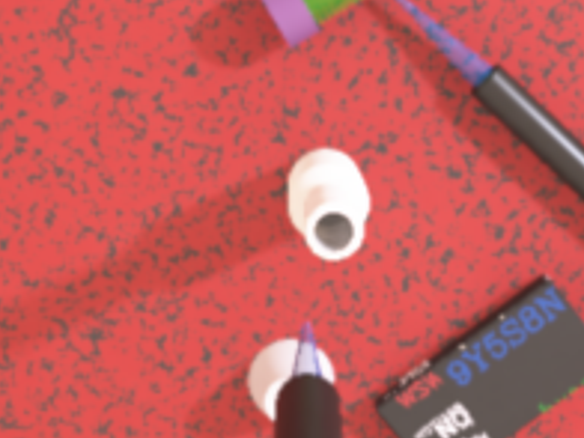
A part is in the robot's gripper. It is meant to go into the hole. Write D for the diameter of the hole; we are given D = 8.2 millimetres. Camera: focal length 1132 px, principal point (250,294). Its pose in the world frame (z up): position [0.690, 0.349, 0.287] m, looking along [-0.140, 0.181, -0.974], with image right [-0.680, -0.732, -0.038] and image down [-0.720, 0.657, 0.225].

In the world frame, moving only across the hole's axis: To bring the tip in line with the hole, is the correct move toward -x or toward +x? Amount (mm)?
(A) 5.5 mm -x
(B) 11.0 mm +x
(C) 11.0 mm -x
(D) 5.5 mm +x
D
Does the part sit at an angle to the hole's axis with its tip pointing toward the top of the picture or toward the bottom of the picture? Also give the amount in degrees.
up, 7°
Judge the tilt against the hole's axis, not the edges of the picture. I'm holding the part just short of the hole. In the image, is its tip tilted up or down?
Up
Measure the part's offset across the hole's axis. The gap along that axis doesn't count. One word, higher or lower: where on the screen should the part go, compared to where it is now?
higher
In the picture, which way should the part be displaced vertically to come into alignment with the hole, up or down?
Up
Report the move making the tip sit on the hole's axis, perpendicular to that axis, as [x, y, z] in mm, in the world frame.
[5.5, -12.6, 0.0]
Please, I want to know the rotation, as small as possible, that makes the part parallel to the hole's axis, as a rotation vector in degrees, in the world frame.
[5, 5, 0]
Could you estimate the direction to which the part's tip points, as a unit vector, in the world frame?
[0.09, -0.09, -0.99]
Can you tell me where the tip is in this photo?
(306,324)
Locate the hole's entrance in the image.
(333,231)
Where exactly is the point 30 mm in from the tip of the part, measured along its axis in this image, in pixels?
(307,397)
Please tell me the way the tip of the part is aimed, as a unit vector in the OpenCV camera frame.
[0.04, -0.34, 0.94]
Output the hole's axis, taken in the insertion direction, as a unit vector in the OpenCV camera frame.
[0.04, -0.23, 0.97]
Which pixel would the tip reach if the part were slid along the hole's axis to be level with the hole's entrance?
(305,294)
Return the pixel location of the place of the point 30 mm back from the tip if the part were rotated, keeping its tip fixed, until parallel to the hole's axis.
(308,374)
